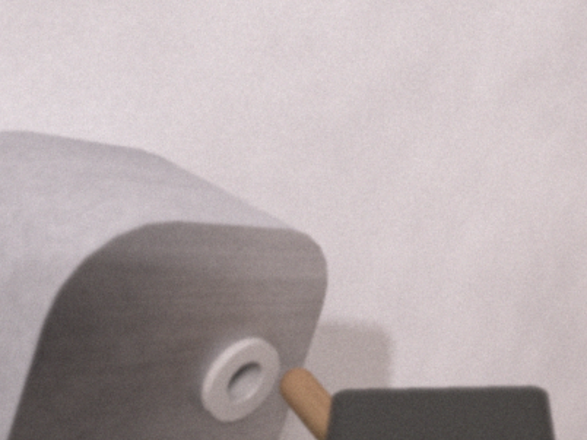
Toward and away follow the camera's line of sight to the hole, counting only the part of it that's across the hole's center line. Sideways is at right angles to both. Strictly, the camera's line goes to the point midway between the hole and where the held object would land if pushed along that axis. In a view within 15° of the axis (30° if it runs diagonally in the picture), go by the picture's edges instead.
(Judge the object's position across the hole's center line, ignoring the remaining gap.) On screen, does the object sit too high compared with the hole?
Yes
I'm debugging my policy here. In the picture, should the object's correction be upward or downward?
Downward
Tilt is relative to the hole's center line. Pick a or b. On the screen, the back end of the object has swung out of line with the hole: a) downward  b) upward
a
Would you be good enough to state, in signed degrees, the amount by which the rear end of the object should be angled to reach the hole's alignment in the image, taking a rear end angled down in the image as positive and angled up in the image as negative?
-11°
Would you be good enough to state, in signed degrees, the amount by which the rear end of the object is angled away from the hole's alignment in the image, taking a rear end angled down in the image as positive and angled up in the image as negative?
+11°
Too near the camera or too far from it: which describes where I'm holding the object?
Too far from it.
